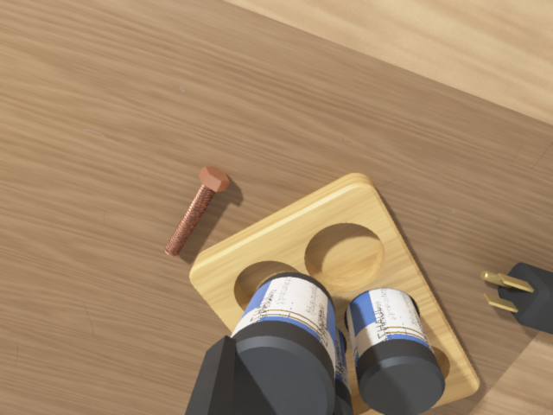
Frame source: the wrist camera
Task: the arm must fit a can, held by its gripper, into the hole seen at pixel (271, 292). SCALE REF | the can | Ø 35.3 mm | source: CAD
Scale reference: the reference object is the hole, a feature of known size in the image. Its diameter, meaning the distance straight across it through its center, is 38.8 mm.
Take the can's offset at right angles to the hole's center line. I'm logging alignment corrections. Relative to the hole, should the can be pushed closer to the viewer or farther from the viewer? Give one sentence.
It should be pushed farther from the viewer.
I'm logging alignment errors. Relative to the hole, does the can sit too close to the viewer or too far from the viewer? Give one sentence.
It sits too close to the viewer.
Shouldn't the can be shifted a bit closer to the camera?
No
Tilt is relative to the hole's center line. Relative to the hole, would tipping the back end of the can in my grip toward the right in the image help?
Yes
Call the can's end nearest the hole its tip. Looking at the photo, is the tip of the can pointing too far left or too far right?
It's pointing too far right.
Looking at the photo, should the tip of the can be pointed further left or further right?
It should be pointed further left.
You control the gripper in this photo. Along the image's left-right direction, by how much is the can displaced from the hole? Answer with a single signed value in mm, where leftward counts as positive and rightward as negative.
-10.7 mm
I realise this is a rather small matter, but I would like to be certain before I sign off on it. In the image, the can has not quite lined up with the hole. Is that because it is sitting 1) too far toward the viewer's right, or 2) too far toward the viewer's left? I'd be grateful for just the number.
1
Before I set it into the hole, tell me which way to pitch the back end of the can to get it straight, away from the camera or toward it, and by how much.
Away from the camera by 15°
